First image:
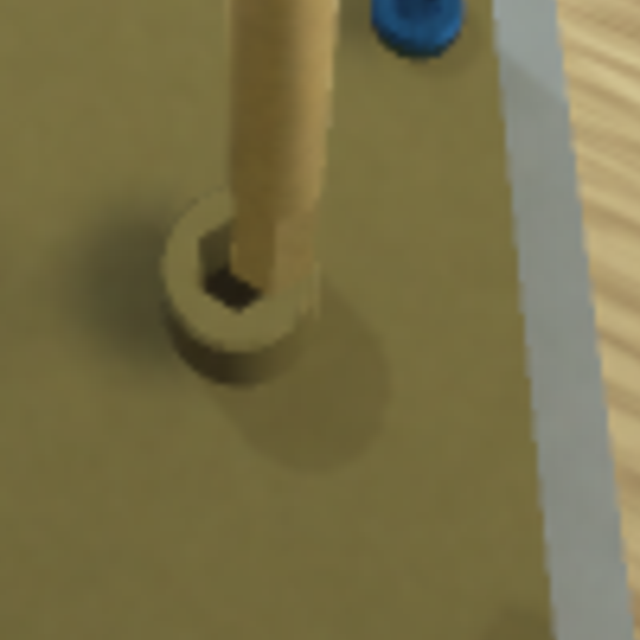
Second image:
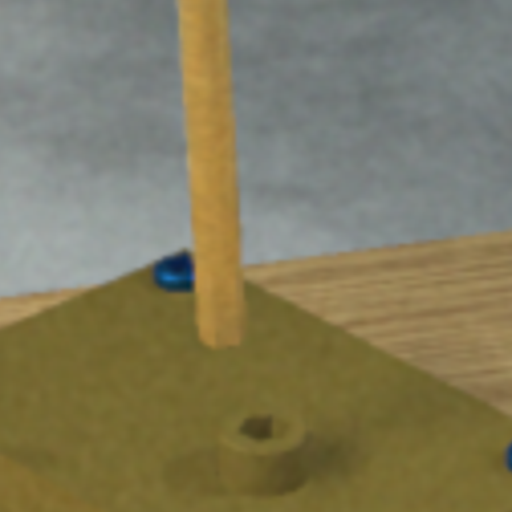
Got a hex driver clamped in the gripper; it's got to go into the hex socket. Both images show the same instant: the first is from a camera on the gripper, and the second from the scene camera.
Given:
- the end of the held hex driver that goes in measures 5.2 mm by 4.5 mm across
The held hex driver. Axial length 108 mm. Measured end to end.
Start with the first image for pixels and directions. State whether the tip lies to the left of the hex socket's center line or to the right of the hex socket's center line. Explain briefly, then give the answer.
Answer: Tip at [271, 251], hex socket at [237, 262]
Gap along the axis ≈ 10.7 mm
Pushed straight in, it lands at [276, 326]
Its miss has a component of 33.4 px to the right
Scale that way ≈ 16.31 px/mm
Offset = 33.4 / 16.31 = 2.0 mm
=> right
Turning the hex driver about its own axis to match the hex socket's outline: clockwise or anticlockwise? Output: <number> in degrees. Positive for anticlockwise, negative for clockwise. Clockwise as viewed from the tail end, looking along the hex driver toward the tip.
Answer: 0
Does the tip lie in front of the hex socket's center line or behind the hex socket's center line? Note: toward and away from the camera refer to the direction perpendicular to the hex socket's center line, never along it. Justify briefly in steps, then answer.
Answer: The first image: tip at [271, 251], hex socket at [237, 262]
The second image: tip at [223, 338], hex socket at [263, 427]
Let g be the gap along the axis, d the offset away from the first image's camera, and s the offset to the right in the first image
s ≈ 2.0 mm
In the first image it looks 0.4 mm out along the axis: 0.38 g + 0.93 d - 0.02 s = 0.4
In the second image it looks 9.8 mm out along the axis: 0.86 g - 0.35 d - 0.37 s = 9.8
Solving: g = 10.7 mm, d = -3.9 mm
=> in front
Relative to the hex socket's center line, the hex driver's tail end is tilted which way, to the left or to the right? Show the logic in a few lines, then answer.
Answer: Tip at [271, 251]
20 mm back along its center line: [279, 83]
If it were straight, that would be at [260, 83]
The difference has a component of 18.6 px to the right
At about 19.84 px/mm, that's 18.6 / 19.84 = 0.9 mm
Its tail end leans asin(0.9 / 20) = 3° that way, so its tip points to the left
=> right
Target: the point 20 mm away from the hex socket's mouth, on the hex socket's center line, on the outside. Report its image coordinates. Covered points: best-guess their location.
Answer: [223, 111]
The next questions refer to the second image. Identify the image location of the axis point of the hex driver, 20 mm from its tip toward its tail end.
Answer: [213, 179]
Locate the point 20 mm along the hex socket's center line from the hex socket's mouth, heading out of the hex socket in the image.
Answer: [261, 269]
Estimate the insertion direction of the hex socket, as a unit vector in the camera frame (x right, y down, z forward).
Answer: [-0.08, 0.86, 0.50]
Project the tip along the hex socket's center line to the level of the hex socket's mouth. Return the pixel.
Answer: [224, 422]
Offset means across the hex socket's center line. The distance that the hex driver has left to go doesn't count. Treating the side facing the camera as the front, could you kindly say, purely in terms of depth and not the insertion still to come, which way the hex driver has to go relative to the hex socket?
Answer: Toward the front
